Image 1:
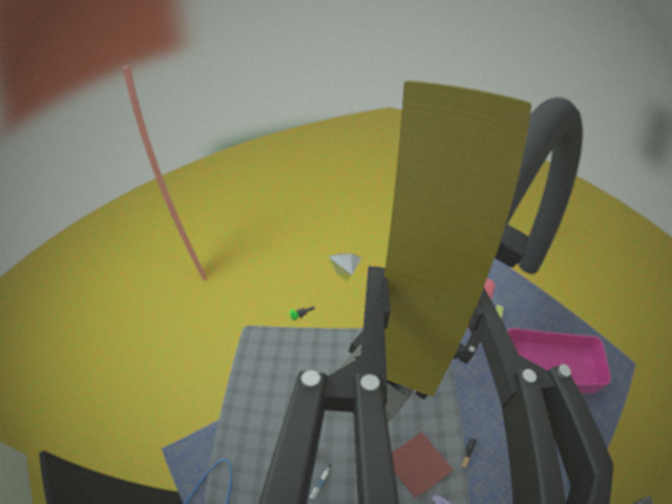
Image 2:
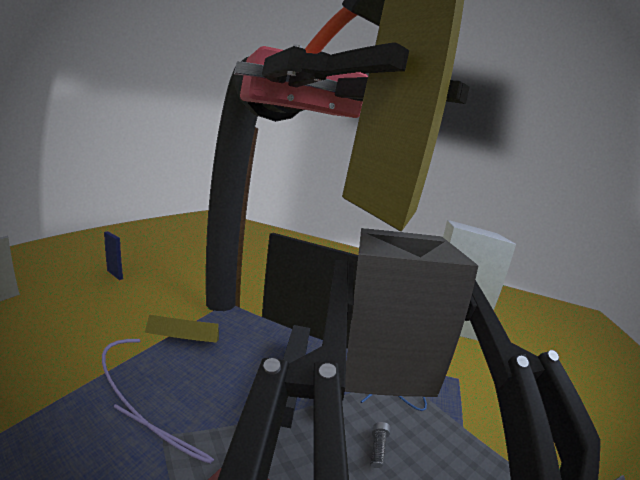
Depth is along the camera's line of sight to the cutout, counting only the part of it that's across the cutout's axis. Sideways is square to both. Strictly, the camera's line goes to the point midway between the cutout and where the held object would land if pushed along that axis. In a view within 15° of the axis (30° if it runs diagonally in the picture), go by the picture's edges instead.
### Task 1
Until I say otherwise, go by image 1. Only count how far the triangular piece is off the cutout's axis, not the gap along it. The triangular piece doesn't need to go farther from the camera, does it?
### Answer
Yes, it does.
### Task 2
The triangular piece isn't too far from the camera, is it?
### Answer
No, it isn't.
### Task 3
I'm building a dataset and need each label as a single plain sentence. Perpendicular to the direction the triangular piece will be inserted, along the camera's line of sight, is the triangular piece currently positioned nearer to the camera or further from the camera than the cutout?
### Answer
It is positioned nearer to the camera.
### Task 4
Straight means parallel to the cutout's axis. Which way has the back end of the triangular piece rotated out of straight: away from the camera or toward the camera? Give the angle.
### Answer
Away from the camera, 11°
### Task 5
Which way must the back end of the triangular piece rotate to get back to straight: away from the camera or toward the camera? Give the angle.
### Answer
Toward the camera, 11°
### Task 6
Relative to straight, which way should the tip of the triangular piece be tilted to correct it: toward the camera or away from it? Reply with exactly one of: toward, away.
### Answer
away
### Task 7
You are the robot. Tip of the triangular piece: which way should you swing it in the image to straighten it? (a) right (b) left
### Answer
b
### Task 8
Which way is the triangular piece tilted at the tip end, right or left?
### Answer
Right
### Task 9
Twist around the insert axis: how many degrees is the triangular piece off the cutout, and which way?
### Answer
13°, counterclockwise
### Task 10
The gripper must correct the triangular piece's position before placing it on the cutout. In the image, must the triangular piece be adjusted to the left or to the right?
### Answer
To the left
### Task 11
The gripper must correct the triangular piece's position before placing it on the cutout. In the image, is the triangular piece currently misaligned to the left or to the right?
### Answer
To the right
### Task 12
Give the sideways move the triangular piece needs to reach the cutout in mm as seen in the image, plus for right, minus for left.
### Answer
-11 mm
